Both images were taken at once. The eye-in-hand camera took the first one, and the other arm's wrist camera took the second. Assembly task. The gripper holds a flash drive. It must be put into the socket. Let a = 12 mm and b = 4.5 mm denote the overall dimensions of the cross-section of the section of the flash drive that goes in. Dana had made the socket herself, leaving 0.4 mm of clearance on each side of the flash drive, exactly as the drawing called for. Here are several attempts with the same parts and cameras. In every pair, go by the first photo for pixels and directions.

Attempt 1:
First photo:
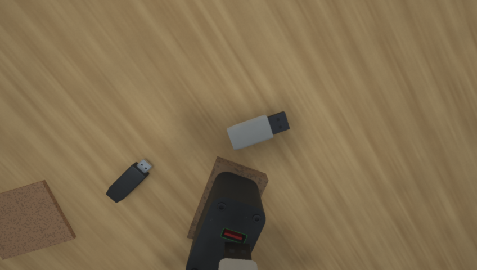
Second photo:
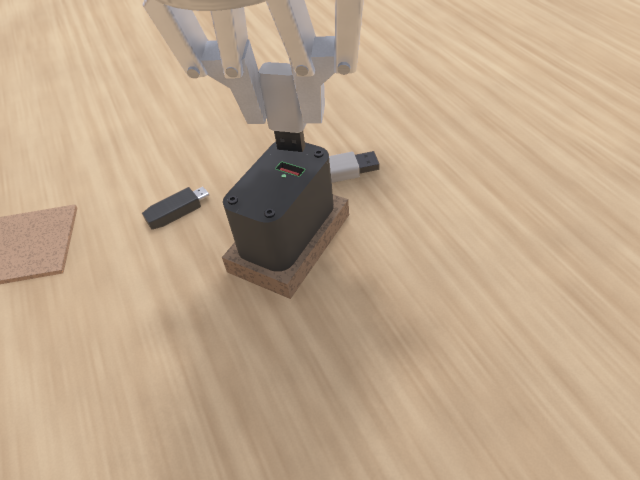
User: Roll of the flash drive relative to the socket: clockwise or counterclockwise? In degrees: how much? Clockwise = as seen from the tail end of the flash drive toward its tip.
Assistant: 14° counterclockwise

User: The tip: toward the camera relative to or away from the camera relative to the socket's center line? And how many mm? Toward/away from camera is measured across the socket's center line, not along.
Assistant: 2.3 mm toward

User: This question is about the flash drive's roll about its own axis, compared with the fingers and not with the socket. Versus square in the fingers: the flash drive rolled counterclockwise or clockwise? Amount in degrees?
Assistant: 7° clockwise

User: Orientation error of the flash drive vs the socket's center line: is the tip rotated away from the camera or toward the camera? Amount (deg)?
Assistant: 0°

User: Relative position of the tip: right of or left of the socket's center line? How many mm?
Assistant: 1.5 mm right
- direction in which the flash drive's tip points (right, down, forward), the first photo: [-0.03, -0.22, 0.98]

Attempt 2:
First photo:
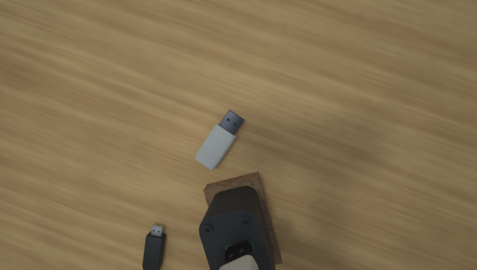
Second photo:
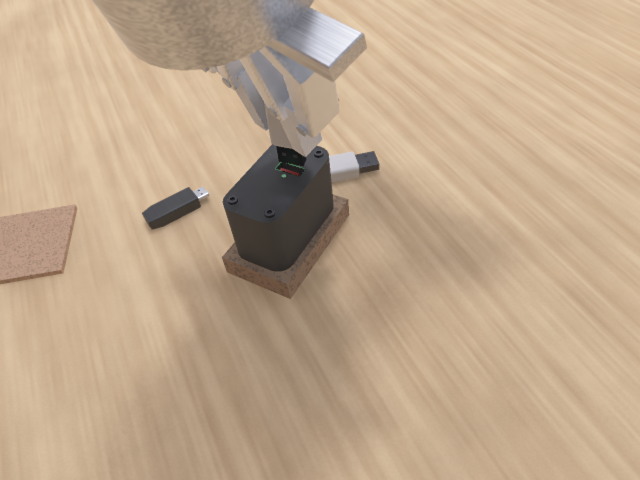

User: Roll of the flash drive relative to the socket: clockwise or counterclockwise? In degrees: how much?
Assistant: 11° counterclockwise

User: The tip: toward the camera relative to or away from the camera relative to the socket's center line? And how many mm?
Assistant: 2.3 mm toward

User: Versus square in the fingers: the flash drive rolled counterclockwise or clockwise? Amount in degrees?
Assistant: 27° counterclockwise

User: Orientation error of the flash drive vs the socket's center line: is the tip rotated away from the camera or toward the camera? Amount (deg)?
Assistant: 2° toward

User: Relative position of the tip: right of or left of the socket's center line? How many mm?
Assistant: 0.7 mm left
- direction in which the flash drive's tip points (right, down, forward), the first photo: [0.00, -0.15, 0.99]

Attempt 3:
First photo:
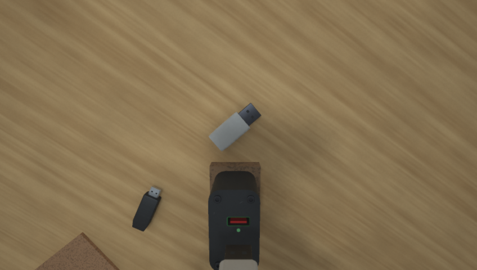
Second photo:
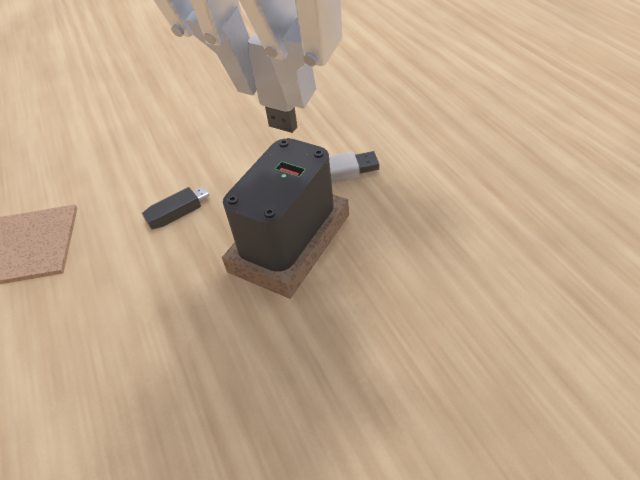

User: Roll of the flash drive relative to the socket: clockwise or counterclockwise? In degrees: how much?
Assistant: 0°

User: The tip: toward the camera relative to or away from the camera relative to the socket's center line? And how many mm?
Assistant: 0.0 mm

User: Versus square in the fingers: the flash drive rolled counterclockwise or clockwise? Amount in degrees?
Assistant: 0°

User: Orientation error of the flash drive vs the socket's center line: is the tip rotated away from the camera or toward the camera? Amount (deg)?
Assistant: 0°

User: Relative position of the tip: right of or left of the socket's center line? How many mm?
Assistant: 0.0 mm
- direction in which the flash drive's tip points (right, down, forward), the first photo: [0.00, -0.15, 0.99]

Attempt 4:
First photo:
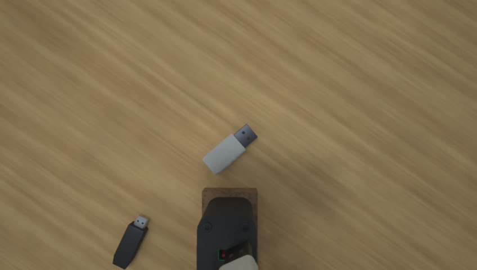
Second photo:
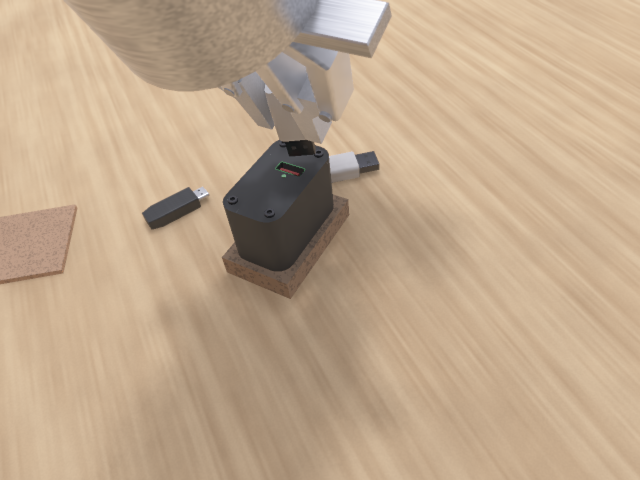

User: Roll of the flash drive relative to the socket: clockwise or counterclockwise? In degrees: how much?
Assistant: 26° counterclockwise

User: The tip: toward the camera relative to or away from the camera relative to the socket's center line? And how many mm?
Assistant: 6.4 mm toward

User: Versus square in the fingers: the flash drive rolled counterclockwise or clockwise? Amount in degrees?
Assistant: 26° counterclockwise

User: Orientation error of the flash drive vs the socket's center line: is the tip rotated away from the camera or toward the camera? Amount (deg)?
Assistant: 9° toward

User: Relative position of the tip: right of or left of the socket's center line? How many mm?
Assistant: 3.3 mm right
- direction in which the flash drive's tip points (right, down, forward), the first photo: [0.00, -0.15, 0.99]
